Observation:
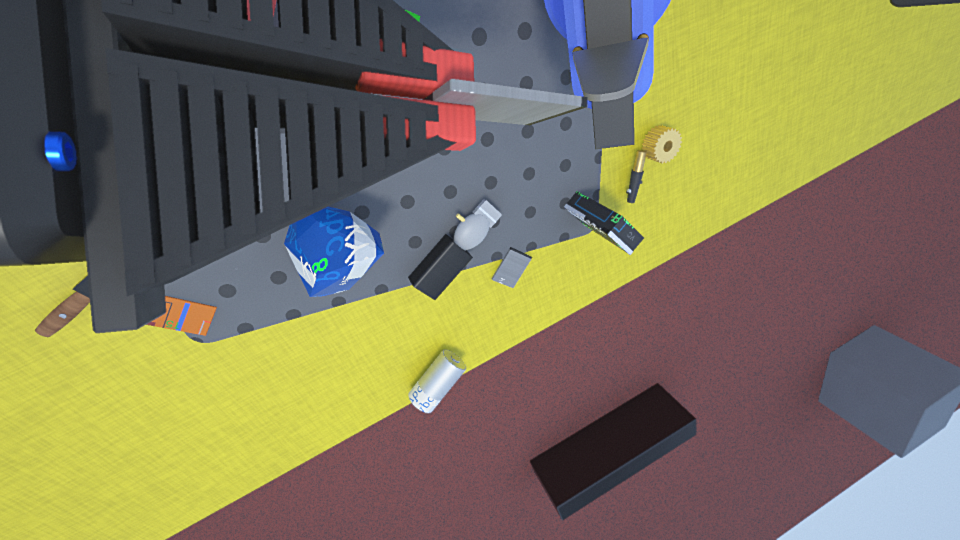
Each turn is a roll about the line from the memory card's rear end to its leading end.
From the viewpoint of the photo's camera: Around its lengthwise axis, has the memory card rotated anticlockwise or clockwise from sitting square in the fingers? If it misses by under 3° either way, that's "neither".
clockwise
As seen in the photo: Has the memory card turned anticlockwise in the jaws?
no
